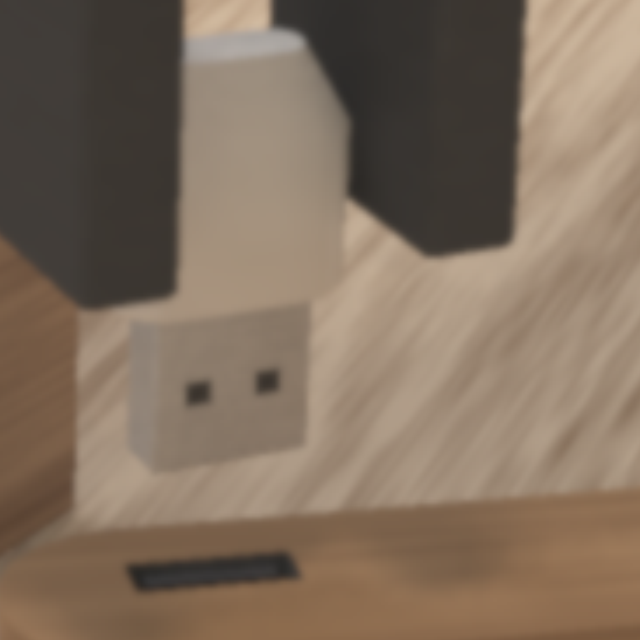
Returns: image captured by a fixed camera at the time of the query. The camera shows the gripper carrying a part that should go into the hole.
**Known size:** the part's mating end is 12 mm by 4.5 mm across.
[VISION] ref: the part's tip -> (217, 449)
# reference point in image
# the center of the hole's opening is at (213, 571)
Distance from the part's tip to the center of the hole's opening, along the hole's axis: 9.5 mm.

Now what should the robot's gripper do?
Turn the part 12 deg clockwise, as seen from its tail end. Then slide it straight in.
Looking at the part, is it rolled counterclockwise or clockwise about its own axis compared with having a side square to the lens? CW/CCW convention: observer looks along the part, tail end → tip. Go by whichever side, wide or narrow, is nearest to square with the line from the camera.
counterclockwise
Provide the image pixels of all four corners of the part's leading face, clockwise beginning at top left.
(125, 450), (280, 424), (307, 448), (151, 476)
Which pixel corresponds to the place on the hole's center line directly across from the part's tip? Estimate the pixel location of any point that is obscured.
(217, 450)
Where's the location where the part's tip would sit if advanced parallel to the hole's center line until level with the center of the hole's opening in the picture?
(213, 571)
